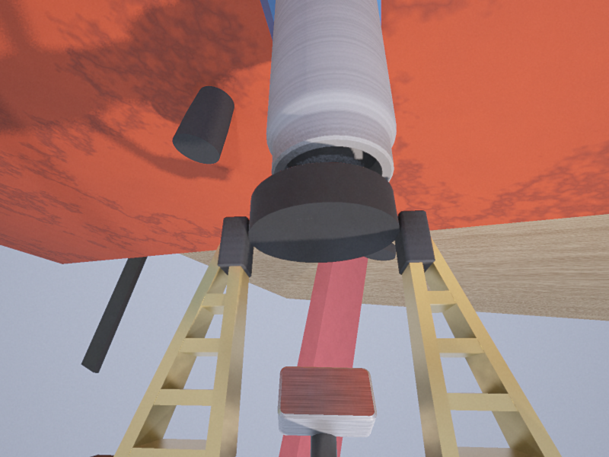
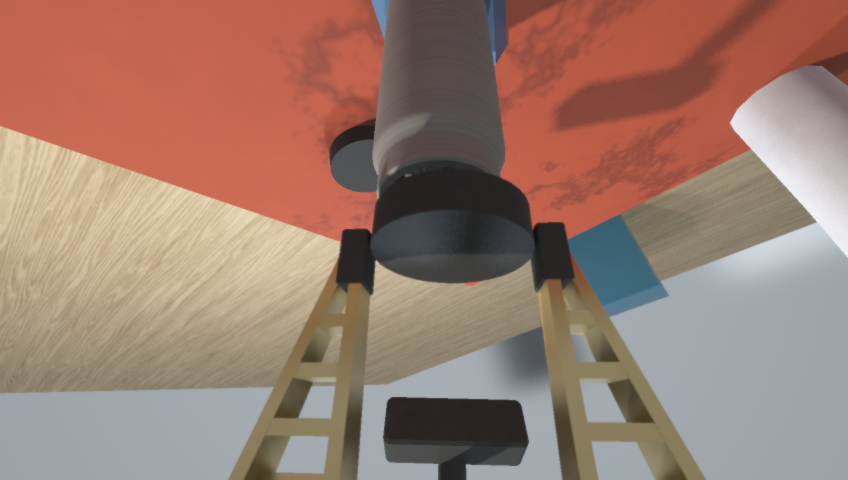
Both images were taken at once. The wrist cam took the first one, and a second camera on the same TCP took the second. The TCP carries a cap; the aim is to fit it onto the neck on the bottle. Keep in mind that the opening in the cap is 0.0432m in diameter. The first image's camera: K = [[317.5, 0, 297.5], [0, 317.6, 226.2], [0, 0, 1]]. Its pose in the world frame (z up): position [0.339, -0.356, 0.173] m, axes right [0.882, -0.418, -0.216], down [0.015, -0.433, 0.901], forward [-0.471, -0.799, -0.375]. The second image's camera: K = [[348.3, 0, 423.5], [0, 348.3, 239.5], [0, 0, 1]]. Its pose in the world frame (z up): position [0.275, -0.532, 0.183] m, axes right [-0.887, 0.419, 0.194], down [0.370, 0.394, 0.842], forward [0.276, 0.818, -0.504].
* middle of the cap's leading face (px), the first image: [321, 204]
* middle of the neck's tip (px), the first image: [331, 178]
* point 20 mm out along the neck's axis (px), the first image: [333, 231]
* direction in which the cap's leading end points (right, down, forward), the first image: [-0.01, -0.90, 0.43]
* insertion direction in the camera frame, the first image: [0.01, -0.90, 0.43]
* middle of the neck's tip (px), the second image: [438, 200]
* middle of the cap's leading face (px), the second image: [450, 217]
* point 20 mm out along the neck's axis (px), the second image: [439, 254]
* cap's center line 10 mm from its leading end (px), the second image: [450, 246]
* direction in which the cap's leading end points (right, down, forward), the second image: [0.04, -0.88, 0.47]
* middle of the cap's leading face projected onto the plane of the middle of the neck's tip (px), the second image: [450, 195]
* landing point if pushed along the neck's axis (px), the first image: [320, 183]

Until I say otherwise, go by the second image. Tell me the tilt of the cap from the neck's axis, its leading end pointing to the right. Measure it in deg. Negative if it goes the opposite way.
2

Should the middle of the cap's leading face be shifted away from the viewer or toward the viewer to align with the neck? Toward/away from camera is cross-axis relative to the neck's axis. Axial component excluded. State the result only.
away

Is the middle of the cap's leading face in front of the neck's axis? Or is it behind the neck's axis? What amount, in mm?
in front, 2.7 mm
